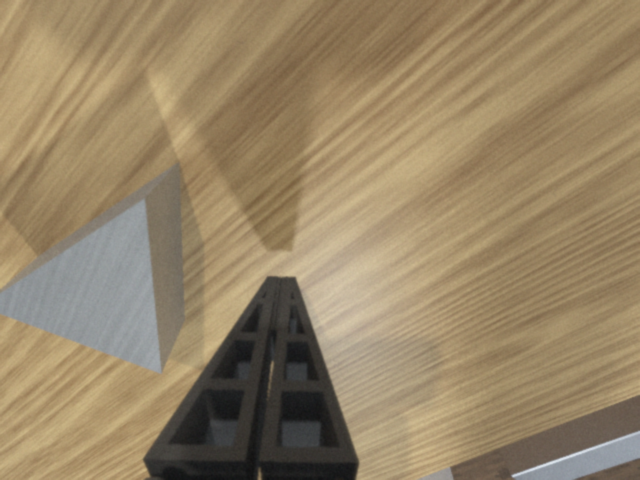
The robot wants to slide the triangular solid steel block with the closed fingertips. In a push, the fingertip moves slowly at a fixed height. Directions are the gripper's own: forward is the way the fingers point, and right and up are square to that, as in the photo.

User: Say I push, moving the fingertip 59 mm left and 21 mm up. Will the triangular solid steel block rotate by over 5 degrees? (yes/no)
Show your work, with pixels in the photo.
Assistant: The push goes from (281, 291) to (110, 240).
In the photo, it goes mostly left.
The center of mass is at (116, 275).
The push's line passes above the center of mass.
Pushing left, above the center of mass, turns it counterclockwise.
Answer: yes

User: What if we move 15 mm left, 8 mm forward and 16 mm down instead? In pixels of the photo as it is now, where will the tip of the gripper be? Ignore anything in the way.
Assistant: (249, 307)

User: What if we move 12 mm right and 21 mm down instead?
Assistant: (310, 330)
